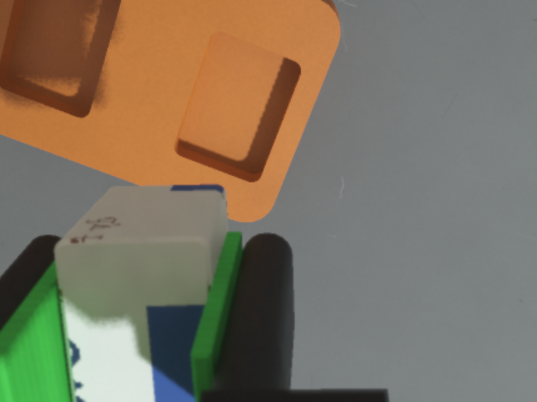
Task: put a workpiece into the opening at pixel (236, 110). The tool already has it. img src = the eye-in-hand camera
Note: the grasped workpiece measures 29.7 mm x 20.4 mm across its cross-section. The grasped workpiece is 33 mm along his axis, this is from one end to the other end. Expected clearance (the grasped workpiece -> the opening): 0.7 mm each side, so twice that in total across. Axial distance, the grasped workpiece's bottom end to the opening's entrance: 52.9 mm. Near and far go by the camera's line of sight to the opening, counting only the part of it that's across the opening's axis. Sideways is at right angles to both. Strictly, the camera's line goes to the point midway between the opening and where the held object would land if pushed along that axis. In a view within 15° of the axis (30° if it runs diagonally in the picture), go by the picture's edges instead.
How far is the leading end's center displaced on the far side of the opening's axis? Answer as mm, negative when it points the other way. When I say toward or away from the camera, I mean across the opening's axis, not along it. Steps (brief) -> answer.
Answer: Leading end at (172, 266), opening at (236, 110)
Gap along the axis ≈ 52.9 mm
Pushed straight in, it lands at (211, 172)
Its miss has a component of 67.3 px to the far side
Scale that way ≈ 4.05 px/mm
Offset = 67.3 / 4.05 = 16.6 mm
Final answer: 16.6
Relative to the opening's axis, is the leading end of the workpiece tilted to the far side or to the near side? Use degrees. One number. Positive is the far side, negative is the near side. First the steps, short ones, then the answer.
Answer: Leading end at (172, 266)
30 mm back along its center line: (143, 334)
If it were straight, that would be at (135, 355)
The difference has a component of 21.8 px to the near side
At about 6.03 px/mm, that's 21.8 / 6.03 = 3.6 mm
Its back end leans asin(3.6 / 30) = 7° that way, so its leading end points to the far side
Final answer: 7
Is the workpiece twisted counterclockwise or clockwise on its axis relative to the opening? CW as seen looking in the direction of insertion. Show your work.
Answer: Across its leading end, its midline runs from (118, 267) to (226, 264)
Matched to the opening, that would run from (120, 247) to (223, 284)
So it's rolled about 23° counterclockwise
Final answer: counterclockwise
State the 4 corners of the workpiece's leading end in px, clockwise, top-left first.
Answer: (110, 189), (222, 186), (230, 337), (125, 341)
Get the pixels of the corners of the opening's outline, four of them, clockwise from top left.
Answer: (213, 27), (304, 65), (257, 185), (171, 152)
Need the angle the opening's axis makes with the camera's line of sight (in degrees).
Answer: 15
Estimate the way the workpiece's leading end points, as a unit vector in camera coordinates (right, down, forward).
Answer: [-0.05, -0.31, 0.95]
